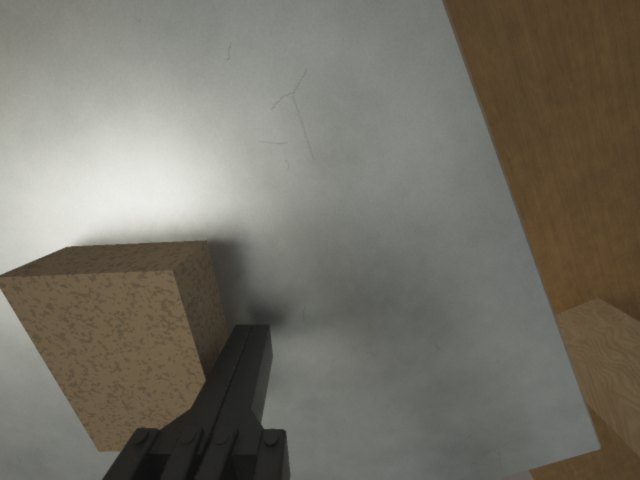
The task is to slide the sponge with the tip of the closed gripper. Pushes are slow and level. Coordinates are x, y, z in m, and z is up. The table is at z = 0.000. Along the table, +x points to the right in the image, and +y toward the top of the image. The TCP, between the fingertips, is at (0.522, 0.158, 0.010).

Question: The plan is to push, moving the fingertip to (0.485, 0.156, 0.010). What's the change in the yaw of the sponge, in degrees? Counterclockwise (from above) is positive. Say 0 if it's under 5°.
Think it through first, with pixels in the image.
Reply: The push goes from (254, 341) to (184, 343).
In the image, it goes mostly left.
The center of mass is at (149, 351). Projected to the push's height, it's at (155, 344).
The push's line passes through the center of mass.
Pushing left, through the center of mass, slides it with almost no turn.
Answer: 0

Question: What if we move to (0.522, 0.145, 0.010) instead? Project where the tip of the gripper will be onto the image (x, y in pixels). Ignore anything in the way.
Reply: (257, 359)
